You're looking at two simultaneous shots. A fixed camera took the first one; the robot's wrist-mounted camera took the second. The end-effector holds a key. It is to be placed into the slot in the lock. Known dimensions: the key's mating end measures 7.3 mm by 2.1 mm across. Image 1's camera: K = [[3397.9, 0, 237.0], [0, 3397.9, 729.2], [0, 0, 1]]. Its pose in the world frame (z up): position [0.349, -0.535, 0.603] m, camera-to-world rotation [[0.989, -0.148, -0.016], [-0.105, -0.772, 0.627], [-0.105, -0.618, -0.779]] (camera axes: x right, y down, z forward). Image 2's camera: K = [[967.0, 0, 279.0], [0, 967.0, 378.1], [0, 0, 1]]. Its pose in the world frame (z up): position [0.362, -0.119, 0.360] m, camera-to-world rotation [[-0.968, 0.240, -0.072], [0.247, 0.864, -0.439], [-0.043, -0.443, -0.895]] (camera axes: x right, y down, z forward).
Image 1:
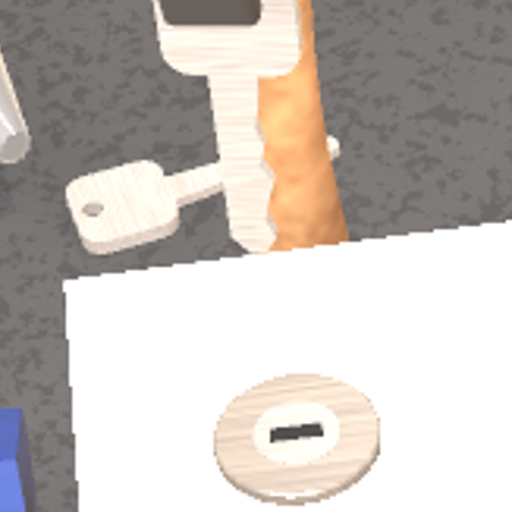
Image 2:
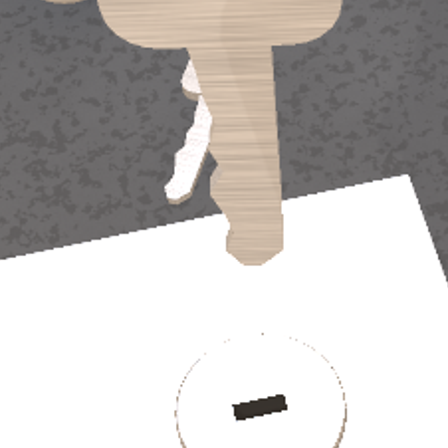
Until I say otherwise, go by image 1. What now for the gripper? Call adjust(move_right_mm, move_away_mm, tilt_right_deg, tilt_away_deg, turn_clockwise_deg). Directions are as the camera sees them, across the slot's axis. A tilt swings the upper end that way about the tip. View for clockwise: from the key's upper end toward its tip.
adjust(1.7, 0.4, 0, 0, -13)
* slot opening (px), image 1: (296, 432)
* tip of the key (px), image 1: (259, 248)
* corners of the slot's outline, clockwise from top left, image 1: (269, 428), (321, 422), (323, 435), (270, 442)
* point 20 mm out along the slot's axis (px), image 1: (284, 339)
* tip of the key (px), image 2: (253, 257)
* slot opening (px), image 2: (260, 407)
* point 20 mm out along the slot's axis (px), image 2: (250, 343)
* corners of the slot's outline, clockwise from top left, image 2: (231, 404), (284, 393), (288, 410), (235, 422)
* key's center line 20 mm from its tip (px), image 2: (238, 140)
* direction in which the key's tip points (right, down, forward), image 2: [0.04, 0.44, 0.90]
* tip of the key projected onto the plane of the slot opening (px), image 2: (270, 402)
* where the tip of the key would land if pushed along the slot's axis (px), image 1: (285, 435)

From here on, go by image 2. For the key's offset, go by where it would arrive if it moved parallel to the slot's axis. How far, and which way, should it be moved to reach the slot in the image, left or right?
2 mm left

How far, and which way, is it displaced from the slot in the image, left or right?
2 mm right

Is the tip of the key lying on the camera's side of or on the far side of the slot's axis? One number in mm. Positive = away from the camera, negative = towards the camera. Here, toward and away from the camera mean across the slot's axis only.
1
